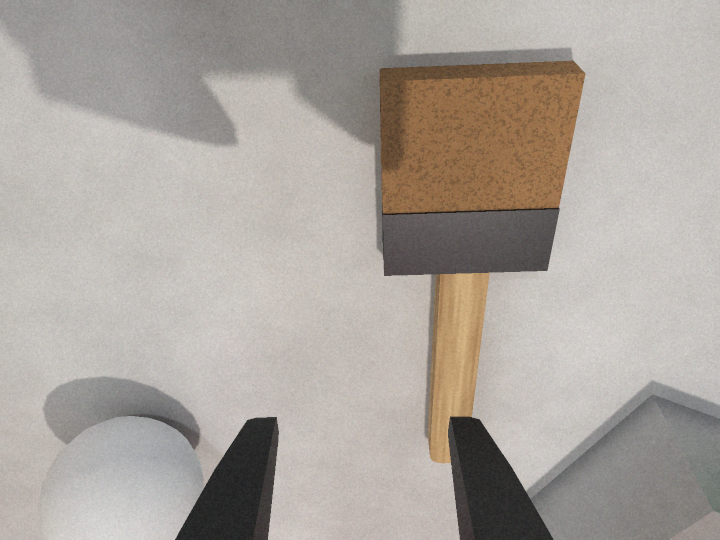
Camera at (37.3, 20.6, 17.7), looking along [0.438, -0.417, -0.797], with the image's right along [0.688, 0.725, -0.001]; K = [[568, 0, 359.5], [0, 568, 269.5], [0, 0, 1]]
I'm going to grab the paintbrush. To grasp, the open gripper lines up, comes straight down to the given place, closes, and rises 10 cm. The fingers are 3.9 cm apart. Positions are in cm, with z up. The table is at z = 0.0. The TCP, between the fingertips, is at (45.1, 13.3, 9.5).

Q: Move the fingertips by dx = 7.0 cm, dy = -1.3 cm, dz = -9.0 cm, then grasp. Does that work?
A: Yes.

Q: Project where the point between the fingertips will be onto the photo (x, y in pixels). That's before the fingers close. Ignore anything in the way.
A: (455, 338)

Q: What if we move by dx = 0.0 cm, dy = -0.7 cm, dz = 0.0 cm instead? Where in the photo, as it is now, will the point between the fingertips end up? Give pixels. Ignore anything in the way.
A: (342, 436)
